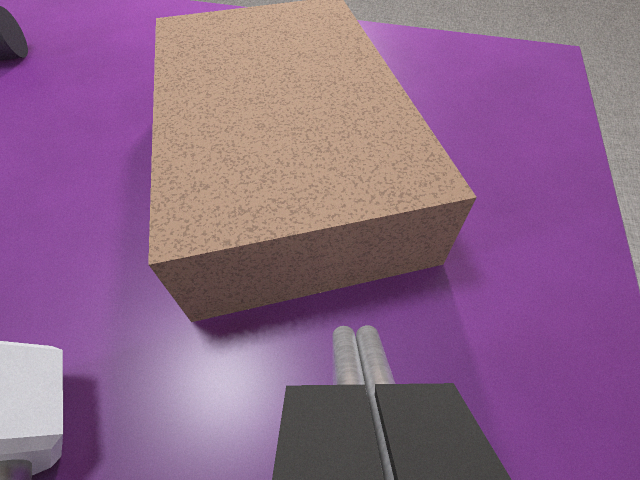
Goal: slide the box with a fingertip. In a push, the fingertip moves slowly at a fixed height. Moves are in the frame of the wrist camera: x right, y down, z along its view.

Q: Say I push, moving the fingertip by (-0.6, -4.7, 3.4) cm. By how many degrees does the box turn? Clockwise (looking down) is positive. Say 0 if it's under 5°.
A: 0
